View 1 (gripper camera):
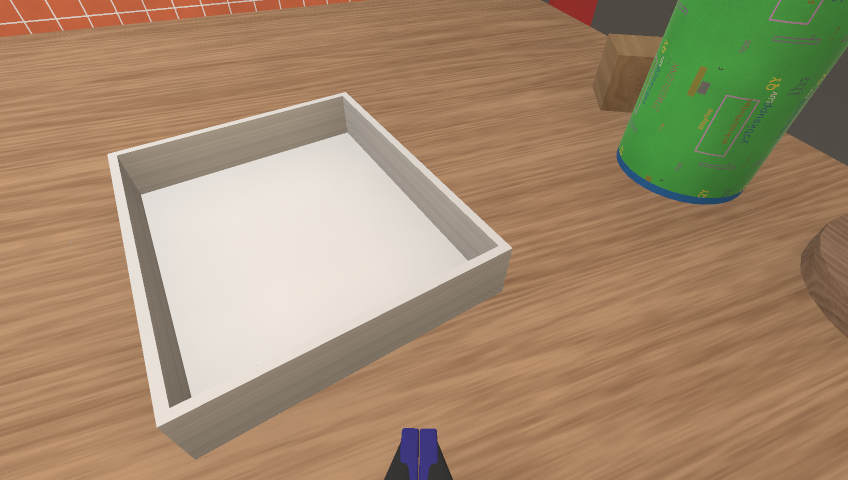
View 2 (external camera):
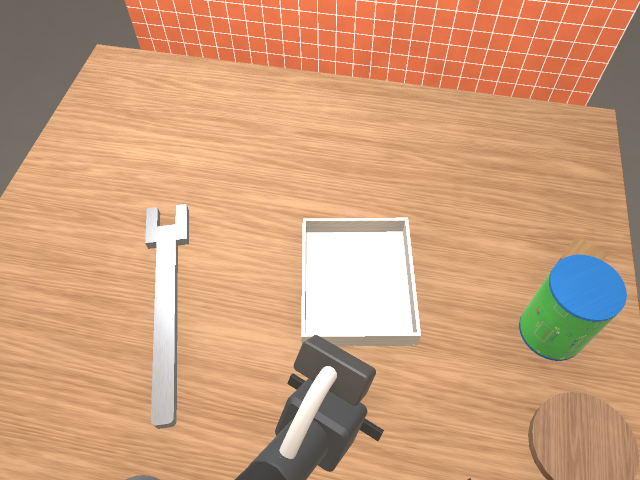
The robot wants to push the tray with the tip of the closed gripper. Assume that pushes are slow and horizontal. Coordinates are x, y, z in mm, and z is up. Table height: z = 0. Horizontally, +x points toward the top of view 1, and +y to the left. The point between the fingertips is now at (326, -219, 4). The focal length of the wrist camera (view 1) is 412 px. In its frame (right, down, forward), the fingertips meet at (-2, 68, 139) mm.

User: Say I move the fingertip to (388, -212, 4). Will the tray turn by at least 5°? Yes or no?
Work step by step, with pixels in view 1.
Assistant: The push goes from (419, 440) to (404, 291).
In view 1, it goes mostly up.
The center of mass is at (296, 227). Projected to the push's height, it's at (298, 233).
The push's line passes right of the center of mass.
Pushing up, right of the center of mass, turns it counterclockwise.
Answer: Yes
